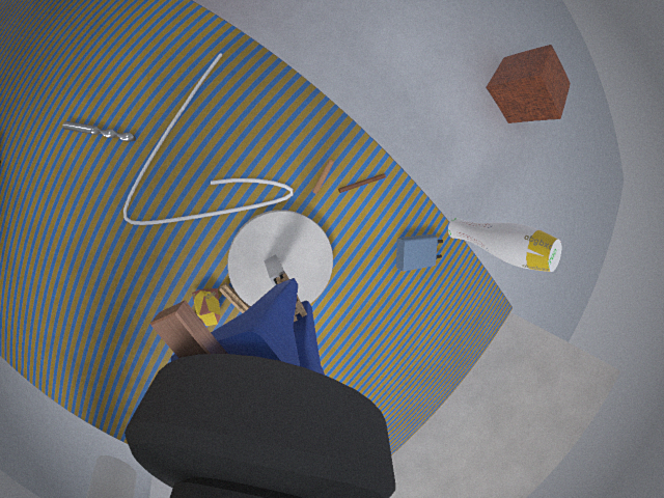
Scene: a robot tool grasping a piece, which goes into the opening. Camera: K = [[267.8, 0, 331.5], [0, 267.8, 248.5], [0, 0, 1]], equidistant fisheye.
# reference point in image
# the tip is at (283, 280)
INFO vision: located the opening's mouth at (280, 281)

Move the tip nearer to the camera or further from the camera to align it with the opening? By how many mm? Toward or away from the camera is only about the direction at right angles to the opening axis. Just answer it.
Further, 2 mm

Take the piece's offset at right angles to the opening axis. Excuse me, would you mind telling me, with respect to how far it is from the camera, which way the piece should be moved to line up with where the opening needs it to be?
Farther from the camera

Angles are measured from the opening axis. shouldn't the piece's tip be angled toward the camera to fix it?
yes

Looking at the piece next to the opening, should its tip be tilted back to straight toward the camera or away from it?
Its tip should be tilted back toward the camera.
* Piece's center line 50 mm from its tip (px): (291, 300)
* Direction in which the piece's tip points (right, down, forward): [-0.25, -0.11, 0.96]
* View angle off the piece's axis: 14°
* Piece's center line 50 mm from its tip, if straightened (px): (298, 310)
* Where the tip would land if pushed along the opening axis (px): (282, 278)
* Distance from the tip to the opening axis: 3 mm
